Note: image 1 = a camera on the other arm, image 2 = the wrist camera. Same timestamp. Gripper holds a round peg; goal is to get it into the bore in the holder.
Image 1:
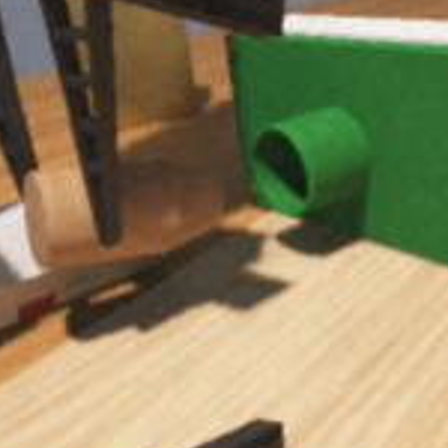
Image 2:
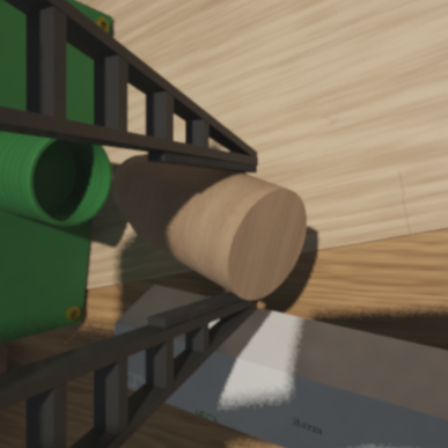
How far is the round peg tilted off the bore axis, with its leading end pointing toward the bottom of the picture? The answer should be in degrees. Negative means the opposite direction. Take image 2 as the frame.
-10
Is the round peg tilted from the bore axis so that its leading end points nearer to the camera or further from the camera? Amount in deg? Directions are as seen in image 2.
further, 8°
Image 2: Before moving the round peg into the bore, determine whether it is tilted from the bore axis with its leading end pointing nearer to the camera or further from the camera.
further
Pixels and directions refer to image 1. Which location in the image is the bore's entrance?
(280, 172)
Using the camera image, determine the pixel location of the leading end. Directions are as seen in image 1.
(212, 199)
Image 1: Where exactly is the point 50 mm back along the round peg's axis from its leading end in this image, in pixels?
(53, 219)
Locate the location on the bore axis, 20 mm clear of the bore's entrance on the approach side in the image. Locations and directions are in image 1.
(231, 189)
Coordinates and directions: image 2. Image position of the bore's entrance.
(74, 179)
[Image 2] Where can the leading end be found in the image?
(137, 183)
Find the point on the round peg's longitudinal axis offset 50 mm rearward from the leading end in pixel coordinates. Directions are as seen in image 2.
(255, 238)
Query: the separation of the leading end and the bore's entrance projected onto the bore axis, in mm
29 mm
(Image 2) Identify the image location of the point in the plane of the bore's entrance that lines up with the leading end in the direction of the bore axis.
(75, 172)
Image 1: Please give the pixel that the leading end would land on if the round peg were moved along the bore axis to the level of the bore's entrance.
(284, 173)
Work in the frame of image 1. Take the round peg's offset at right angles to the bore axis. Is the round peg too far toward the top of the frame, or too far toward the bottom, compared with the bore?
Too far toward the bottom
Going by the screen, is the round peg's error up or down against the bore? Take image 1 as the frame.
The error is down on the screen.
